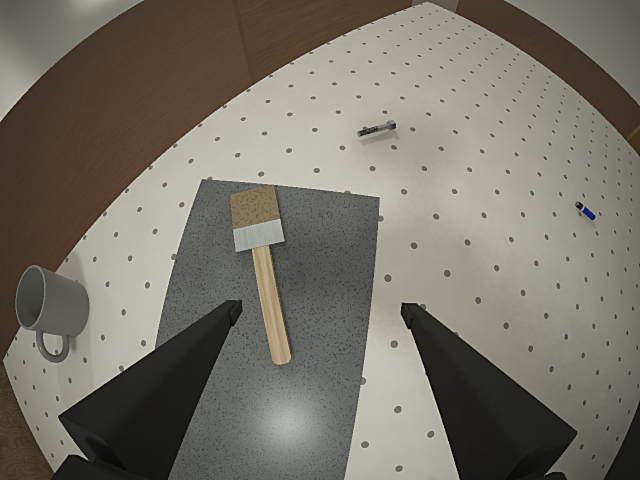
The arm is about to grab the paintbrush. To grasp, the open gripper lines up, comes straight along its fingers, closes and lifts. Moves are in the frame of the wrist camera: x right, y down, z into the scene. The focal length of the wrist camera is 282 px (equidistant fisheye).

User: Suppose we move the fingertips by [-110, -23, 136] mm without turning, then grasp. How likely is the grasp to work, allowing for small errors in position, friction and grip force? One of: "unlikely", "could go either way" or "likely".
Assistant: unlikely

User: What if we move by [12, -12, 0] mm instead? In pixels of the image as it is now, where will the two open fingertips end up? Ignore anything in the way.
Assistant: [262, 285] and [421, 286]

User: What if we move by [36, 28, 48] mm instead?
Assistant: [309, 327] and [426, 325]

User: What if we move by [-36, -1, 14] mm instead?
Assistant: [195, 295] and [334, 301]

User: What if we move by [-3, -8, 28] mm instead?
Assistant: [248, 282] and [384, 285]
